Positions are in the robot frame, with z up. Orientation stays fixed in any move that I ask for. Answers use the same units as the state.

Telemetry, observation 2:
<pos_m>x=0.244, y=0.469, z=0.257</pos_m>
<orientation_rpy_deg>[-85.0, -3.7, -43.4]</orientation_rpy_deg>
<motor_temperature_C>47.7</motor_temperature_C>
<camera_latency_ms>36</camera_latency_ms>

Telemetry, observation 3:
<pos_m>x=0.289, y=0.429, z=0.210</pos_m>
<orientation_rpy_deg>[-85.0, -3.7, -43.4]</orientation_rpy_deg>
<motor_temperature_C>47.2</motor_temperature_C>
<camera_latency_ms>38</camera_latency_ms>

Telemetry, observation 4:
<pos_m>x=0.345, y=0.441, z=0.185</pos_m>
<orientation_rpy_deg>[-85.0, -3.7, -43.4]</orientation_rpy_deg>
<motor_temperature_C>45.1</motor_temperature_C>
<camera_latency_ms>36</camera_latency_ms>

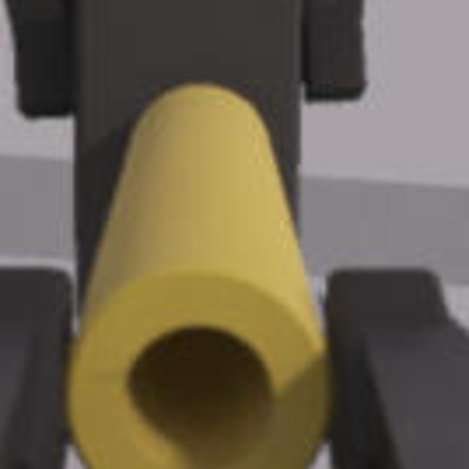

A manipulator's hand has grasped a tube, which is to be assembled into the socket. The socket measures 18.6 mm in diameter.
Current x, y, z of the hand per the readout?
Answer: x=0.345, y=0.441, z=0.185
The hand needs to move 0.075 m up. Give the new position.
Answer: x=0.345, y=0.441, z=0.260
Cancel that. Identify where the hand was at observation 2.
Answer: x=0.244, y=0.469, z=0.257
